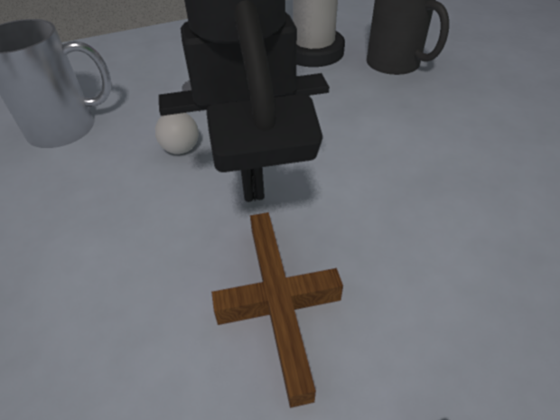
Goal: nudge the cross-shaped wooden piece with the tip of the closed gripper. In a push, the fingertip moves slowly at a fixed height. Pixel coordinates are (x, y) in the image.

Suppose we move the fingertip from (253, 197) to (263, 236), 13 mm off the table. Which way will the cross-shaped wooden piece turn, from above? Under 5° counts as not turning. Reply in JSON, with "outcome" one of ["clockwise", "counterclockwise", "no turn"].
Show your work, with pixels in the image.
In the image, it goes mostly down.
The center of mass is at (277, 296).
The push's line passes through the center of mass.
Pushing down, through the center of mass, slides it with almost no turn.
Answer: {"outcome": "no turn"}
